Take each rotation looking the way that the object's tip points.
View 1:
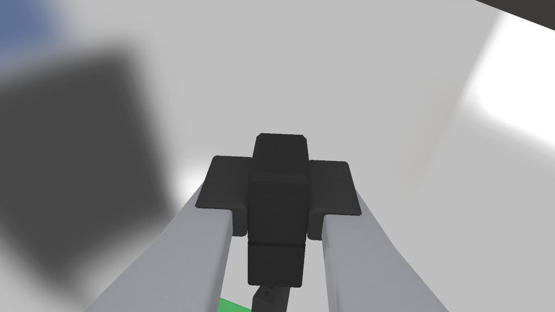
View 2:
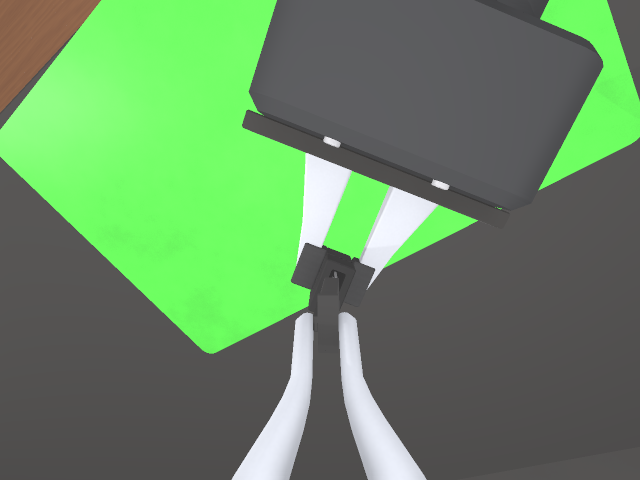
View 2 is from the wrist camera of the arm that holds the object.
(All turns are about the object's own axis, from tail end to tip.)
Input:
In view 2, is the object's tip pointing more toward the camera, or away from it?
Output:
Away
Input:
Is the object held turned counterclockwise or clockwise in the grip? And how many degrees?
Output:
0.1° clockwise
